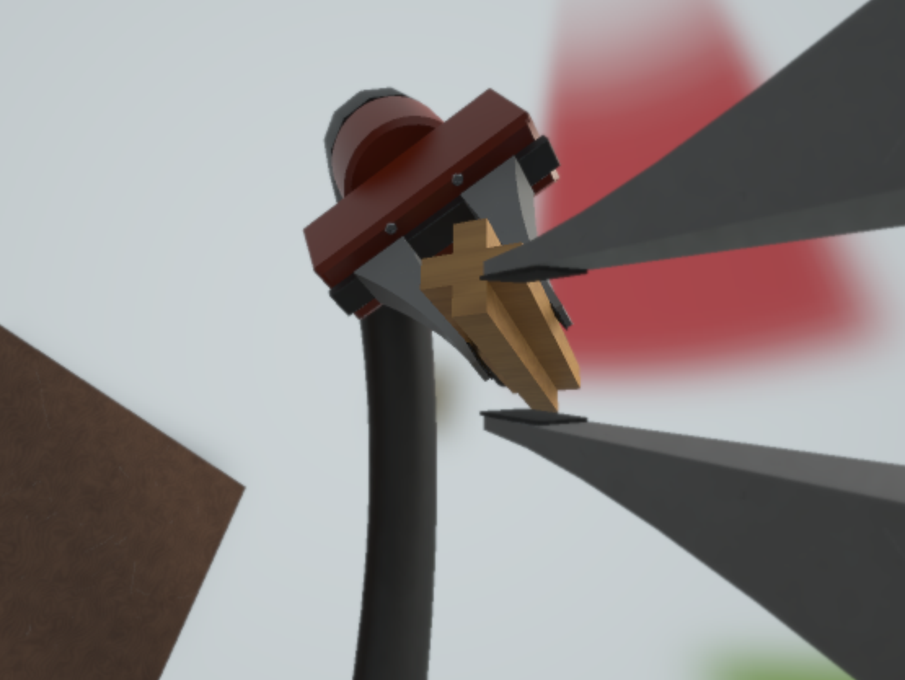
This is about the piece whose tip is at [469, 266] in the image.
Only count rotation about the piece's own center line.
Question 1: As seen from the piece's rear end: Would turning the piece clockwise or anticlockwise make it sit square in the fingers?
clockwise
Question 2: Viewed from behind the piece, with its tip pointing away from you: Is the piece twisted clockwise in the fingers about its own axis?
no
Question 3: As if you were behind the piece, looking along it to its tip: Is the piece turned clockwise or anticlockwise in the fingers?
anticlockwise
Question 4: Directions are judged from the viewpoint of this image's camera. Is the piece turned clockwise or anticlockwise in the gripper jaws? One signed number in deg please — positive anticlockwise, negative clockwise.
-30.6
